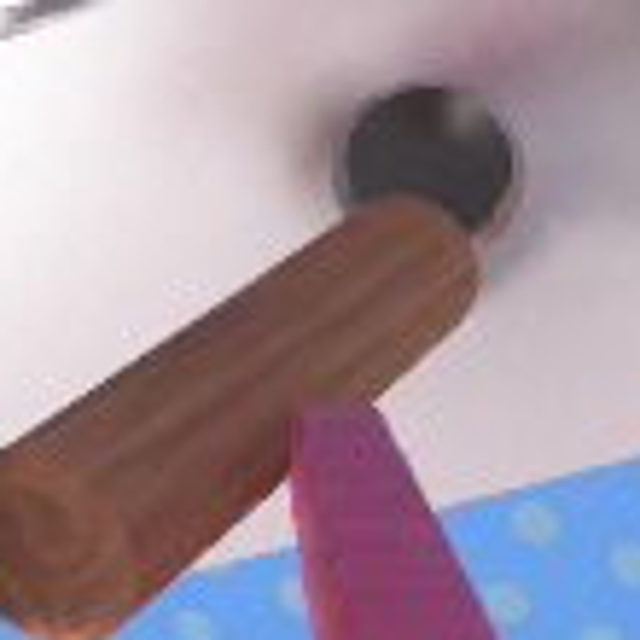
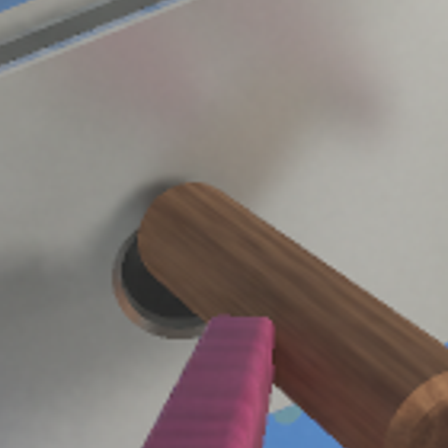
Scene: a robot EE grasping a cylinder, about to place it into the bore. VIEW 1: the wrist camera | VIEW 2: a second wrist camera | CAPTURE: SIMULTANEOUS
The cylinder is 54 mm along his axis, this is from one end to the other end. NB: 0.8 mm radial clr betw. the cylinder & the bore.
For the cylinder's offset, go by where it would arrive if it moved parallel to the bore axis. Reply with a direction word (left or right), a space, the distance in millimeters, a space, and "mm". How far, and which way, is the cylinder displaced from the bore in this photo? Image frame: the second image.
right 1 mm

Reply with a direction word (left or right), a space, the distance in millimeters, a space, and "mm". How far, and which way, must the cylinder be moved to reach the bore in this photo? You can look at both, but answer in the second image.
left 1 mm

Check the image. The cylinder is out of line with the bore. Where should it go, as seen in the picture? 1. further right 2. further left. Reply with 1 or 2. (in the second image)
2

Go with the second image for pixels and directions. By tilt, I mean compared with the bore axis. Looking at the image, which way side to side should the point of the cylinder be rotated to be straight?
Right

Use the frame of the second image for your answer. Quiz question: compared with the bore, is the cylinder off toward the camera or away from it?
Toward it

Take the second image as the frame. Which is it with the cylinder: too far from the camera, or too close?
Too close to the camera, 6 mm.

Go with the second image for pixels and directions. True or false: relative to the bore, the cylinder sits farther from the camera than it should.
False
